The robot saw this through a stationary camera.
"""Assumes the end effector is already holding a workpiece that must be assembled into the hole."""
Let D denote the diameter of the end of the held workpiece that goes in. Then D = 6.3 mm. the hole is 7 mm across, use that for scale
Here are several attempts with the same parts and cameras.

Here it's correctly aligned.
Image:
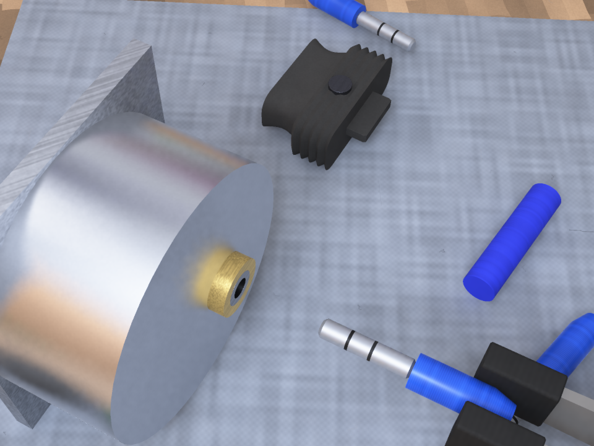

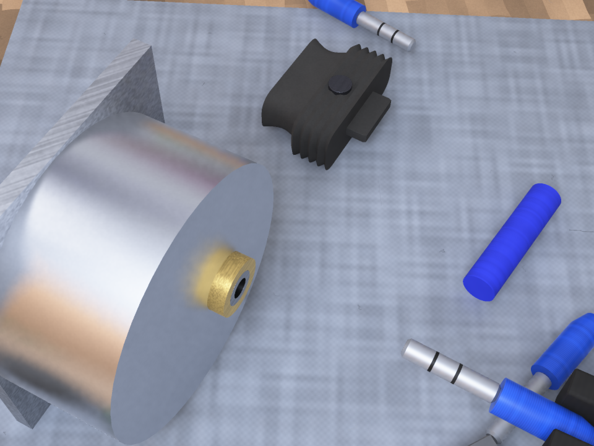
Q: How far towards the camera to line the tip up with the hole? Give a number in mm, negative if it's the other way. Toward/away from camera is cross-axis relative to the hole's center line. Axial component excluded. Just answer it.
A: +1
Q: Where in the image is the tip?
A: (403, 346)

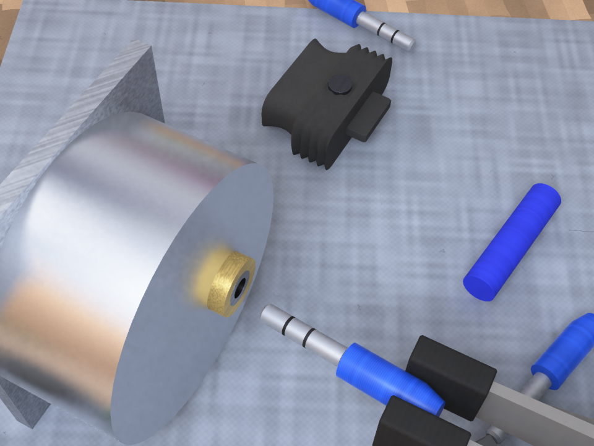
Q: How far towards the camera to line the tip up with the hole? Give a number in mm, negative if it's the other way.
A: -1
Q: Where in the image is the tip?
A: (264, 311)

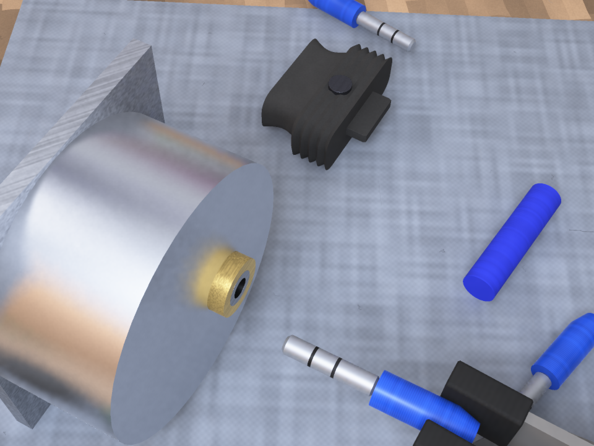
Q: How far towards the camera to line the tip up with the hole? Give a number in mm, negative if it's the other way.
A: -3
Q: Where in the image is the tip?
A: (285, 343)

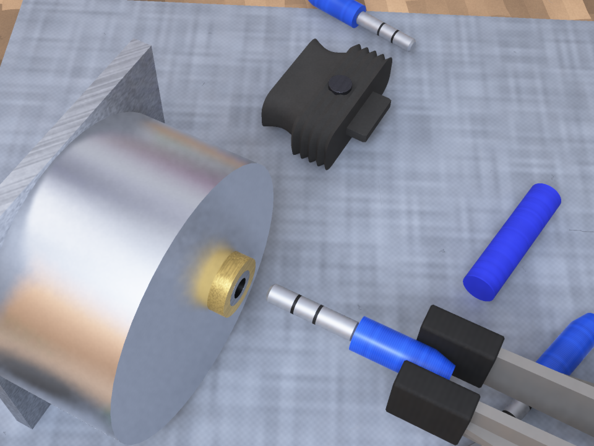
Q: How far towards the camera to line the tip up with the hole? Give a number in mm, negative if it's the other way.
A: +2
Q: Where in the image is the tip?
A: (269, 291)

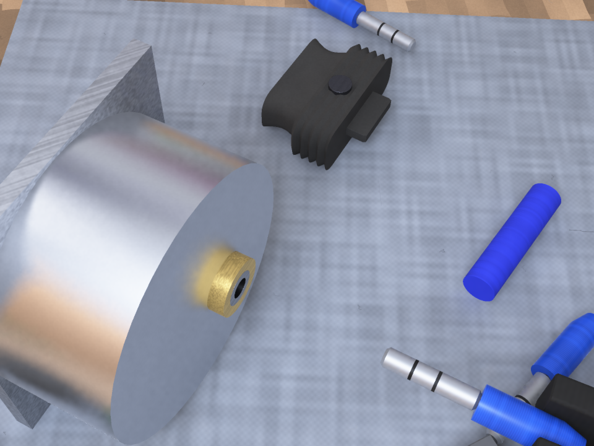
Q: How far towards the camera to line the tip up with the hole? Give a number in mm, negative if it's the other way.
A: 0
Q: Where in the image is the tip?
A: (383, 355)

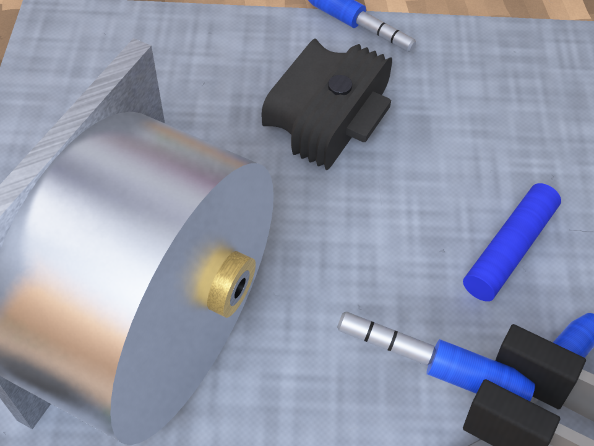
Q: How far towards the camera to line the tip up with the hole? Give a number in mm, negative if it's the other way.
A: +2
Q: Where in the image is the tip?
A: (339, 320)

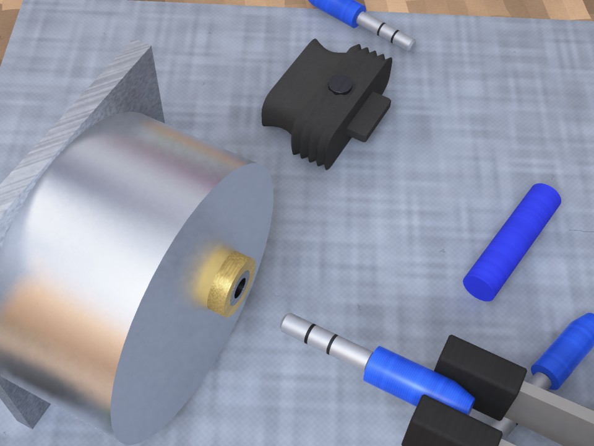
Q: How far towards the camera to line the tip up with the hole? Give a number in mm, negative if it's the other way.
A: -2
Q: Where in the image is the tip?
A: (283, 321)
